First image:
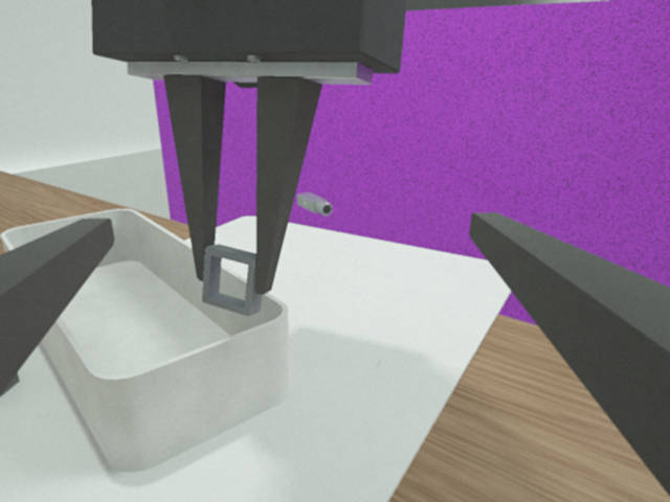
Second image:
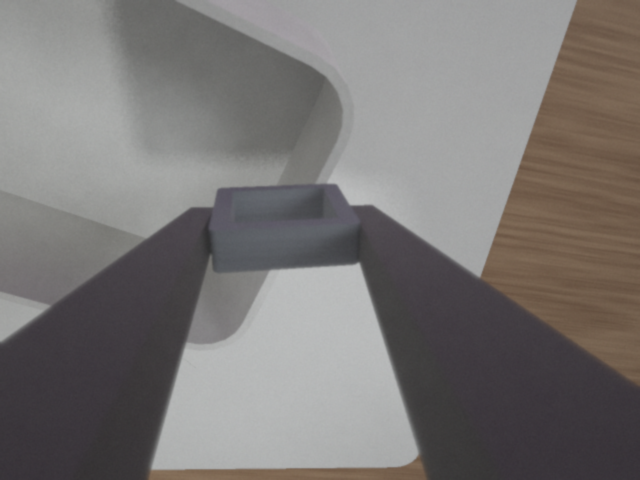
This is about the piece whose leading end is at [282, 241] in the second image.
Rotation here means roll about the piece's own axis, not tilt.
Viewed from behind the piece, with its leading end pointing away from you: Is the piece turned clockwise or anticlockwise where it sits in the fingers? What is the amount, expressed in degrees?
Anticlockwise, 3°
